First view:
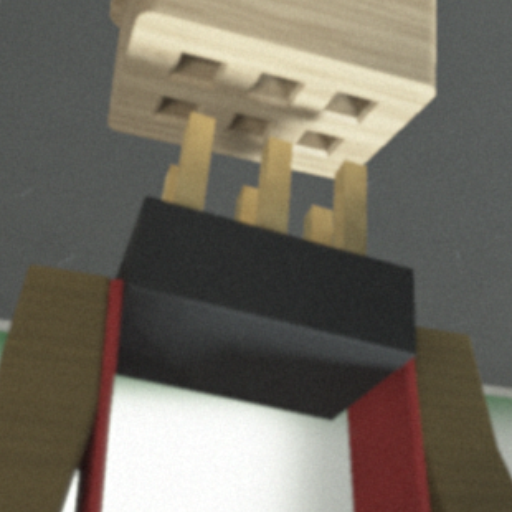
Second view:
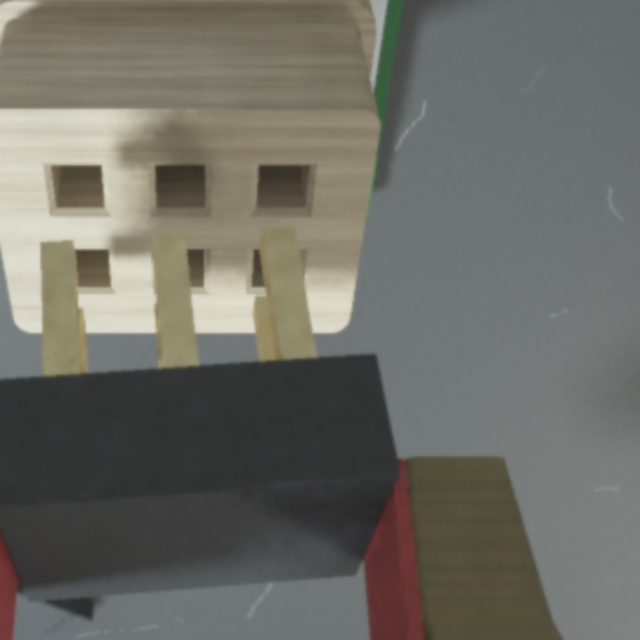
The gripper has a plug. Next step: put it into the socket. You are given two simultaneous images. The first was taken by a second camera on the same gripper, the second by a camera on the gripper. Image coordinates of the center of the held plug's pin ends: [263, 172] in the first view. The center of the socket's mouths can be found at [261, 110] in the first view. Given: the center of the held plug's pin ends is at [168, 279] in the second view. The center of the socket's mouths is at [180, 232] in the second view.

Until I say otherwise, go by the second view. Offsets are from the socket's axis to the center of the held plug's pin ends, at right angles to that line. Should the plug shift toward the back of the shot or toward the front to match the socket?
Toward the back

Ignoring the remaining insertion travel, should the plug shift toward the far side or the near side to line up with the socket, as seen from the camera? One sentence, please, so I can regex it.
It should shift toward the far side.

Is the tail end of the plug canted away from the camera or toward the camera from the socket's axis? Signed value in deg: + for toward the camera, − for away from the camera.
-13

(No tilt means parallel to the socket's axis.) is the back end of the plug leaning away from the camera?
yes

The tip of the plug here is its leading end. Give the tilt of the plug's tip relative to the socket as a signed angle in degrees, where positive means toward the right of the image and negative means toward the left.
-5°

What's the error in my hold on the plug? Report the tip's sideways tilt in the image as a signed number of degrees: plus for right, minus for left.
-5°

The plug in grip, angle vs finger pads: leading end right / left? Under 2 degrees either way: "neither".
left
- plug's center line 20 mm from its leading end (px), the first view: [253, 280]
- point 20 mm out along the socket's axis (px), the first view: [253, 228]
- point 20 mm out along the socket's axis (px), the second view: [179, 345]
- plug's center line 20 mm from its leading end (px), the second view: [183, 430]
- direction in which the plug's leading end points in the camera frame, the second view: [-0.09, -0.90, 0.43]
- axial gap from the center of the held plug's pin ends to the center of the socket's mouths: 10.0 mm
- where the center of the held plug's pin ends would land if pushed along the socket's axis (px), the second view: [170, 226]
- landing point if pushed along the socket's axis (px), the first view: [267, 115]

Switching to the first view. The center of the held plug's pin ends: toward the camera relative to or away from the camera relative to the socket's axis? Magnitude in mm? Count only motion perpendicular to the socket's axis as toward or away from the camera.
1.3 mm away

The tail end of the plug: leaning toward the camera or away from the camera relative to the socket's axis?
toward

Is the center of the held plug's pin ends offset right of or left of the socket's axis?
right
